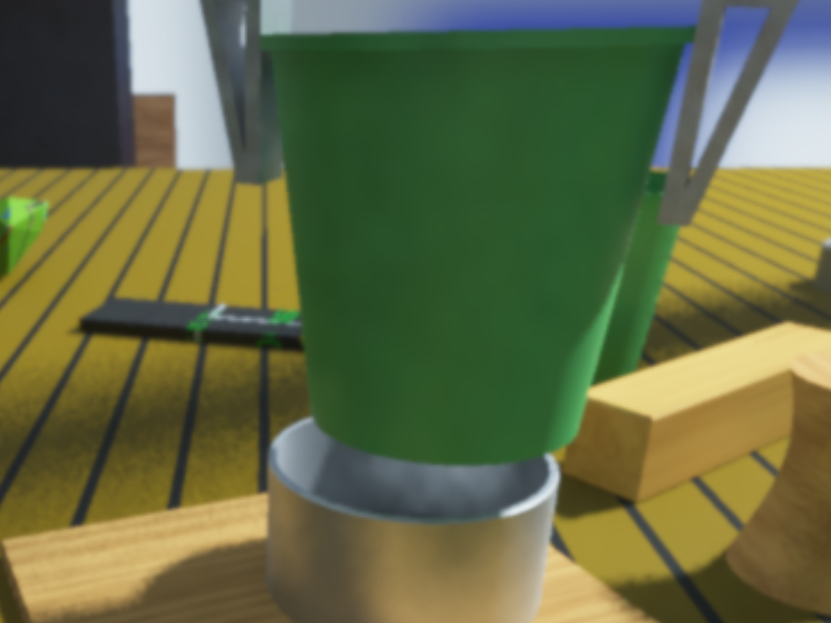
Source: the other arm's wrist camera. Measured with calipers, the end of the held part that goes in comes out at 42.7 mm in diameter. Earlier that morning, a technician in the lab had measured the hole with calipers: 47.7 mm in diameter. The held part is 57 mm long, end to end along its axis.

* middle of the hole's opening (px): [410, 456]
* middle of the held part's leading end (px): [441, 414]
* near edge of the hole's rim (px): [403, 516]
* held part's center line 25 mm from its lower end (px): [453, 261]
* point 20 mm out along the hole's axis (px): [418, 347]
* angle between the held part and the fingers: 2°
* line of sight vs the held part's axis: 70°
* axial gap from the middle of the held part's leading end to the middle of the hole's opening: 11.5 mm
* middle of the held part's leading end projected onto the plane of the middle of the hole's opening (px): [435, 477]
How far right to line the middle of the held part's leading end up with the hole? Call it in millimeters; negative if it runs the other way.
-4.7
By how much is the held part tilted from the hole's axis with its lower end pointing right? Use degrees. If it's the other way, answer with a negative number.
1
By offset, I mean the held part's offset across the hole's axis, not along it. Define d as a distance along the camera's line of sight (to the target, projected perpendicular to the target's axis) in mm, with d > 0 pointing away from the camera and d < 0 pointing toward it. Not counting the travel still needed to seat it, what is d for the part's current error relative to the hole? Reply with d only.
-8.2
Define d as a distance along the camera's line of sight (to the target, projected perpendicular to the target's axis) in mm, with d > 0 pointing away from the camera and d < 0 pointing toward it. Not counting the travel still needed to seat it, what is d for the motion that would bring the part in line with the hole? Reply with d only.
8.2
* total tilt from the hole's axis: 1°
